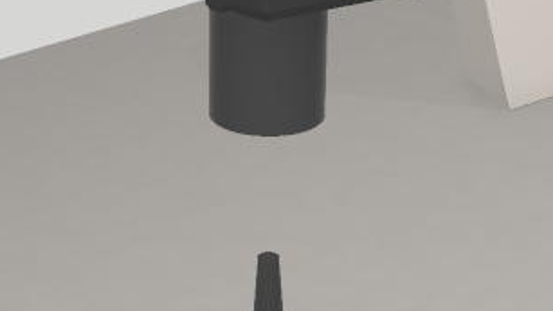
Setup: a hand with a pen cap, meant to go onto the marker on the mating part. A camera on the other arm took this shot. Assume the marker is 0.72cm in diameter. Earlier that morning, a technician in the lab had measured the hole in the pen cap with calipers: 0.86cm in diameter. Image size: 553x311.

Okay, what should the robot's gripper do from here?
It's lined up and straight, so guide it straight on.
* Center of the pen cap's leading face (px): [266, 116]
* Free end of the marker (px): [268, 256]
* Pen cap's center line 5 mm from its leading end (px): [267, 68]
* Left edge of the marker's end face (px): [257, 256]
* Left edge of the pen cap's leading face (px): [208, 115]
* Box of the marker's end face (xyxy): [257, 251, 279, 261]
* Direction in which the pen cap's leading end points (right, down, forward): [-0.02, 0.98, 0.19]
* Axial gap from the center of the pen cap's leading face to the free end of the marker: 14.7 mm
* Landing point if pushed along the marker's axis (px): [266, 256]
